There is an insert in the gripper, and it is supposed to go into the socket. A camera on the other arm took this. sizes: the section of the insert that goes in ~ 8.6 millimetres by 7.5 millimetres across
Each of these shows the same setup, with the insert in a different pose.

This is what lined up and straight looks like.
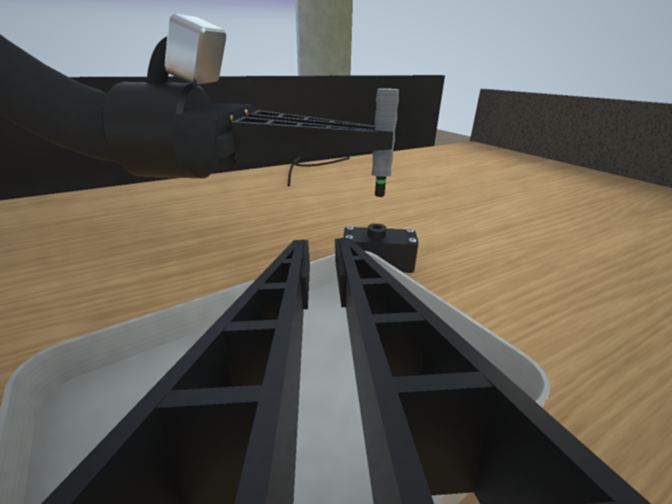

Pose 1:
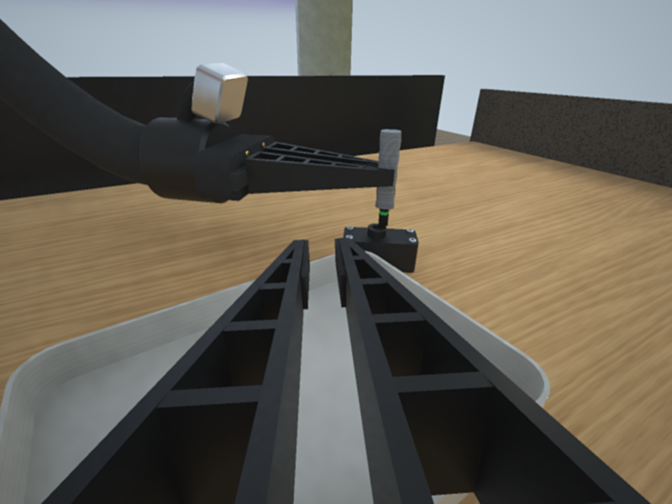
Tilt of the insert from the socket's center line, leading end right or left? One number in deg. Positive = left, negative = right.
0
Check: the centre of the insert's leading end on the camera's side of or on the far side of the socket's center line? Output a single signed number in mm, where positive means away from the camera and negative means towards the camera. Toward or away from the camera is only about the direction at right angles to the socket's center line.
2.8

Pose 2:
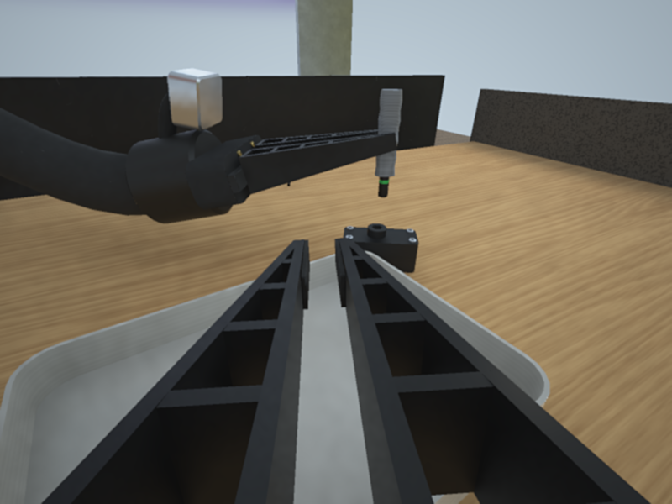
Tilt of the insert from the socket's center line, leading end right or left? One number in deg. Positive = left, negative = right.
0
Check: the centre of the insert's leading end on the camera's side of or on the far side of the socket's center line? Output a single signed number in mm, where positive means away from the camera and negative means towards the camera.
-0.1
